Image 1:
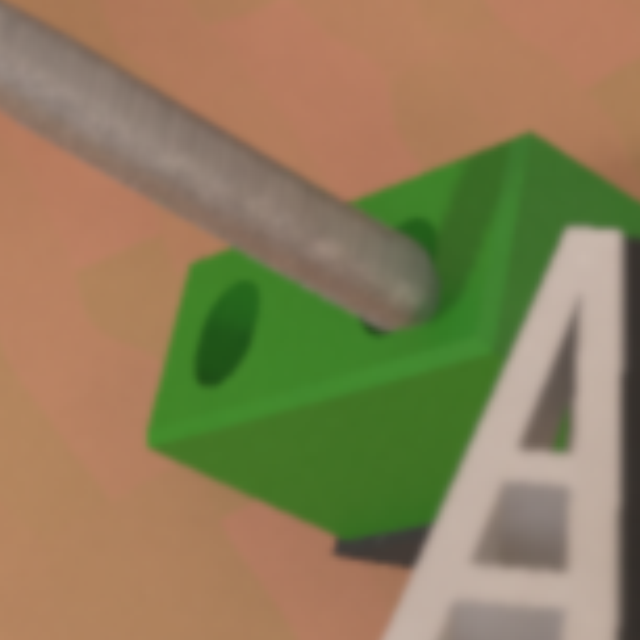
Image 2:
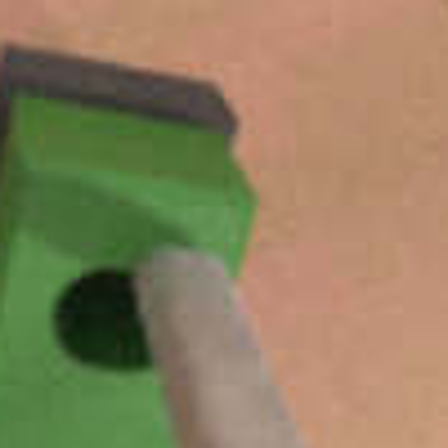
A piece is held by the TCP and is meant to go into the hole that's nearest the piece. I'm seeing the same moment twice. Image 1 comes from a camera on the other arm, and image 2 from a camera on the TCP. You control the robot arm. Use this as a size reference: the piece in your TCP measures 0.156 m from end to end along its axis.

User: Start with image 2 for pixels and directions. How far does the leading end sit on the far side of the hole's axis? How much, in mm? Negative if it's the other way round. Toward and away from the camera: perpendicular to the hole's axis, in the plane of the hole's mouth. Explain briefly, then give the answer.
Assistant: Image 2: leading end at (178, 274), hole at (116, 321)
Image 1: leading end at (424, 300), hole at (398, 276)
Let g be the gap along the axis, d the offset away from image 2's camera, and s the offset to the right in image 2
s ≈ 9.5 mm
In image 2 it looks -4.3 mm out along the axis: 0.33 g + 0.94 d - 0.06 s = -4.3
In image 1 it looks -4.4 mm out along the axis: 0.84 g + 0.27 d - 0.46 s = -4.4
Solving: g = 1.4 mm, d = -4.5 mm
Answer: -4.5

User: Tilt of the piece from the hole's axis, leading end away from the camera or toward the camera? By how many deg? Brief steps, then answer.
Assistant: Leading end at (178, 274)
50 mm back along its center line: (229, 419)
If it were straight, that would be at (229, 419)
The difference has a component of 0.0 px toward the camera
At about 9.01 px/mm, that's 0.0 / 9.01 = 0.0 mm
Its tail end leans asin(0.0 / 50) = 0° that way
Answer: 0 deg

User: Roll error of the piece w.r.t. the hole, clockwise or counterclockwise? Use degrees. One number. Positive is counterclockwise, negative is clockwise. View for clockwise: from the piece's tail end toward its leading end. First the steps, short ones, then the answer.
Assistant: Across its leading end, its midline runs from (151, 271) to (205, 276)
Matched to the hole, that would run from (151, 268) to (205, 279)
So it's rolled about 6° counterclockwise
Answer: 6

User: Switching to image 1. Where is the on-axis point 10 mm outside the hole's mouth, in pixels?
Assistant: (340, 243)

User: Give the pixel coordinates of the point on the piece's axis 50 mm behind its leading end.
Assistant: (104, 115)

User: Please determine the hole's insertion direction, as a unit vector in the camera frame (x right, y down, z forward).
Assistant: [0.70, 0.50, 0.51]

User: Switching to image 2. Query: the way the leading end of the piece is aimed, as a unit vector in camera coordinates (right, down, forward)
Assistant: [0.05, -0.37, 0.93]

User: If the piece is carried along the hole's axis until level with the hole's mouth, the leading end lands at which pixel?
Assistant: (177, 270)

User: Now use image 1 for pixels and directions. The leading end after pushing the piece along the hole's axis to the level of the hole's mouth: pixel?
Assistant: (432, 304)

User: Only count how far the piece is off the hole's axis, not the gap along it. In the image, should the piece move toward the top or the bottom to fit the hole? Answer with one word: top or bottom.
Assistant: top

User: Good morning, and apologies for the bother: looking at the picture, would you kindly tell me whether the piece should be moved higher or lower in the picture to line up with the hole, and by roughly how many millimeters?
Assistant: Higher, by 1.0 mm
